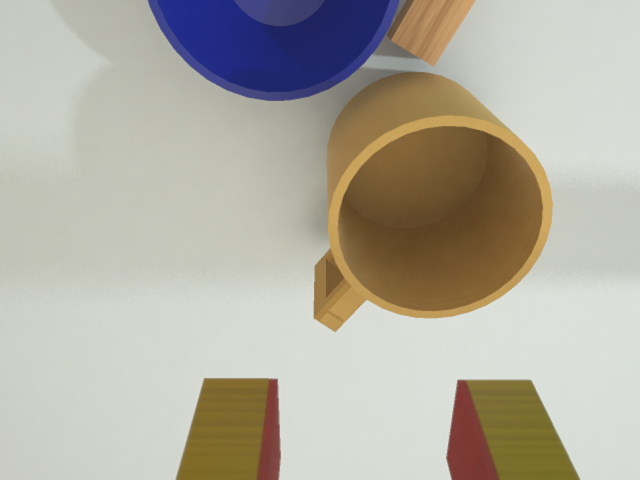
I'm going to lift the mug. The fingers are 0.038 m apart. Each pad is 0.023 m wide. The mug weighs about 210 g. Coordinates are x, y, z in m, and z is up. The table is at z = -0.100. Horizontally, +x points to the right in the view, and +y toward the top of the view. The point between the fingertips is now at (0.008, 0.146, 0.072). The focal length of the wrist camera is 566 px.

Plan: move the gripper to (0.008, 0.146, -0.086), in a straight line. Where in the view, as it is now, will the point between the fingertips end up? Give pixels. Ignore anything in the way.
(342, 173)

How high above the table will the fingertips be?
0.014 m

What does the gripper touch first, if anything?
Nothing

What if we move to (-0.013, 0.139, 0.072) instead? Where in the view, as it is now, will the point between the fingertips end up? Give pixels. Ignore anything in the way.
(271, 443)

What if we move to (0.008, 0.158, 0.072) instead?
(366, 376)

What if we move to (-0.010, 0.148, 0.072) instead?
(282, 412)
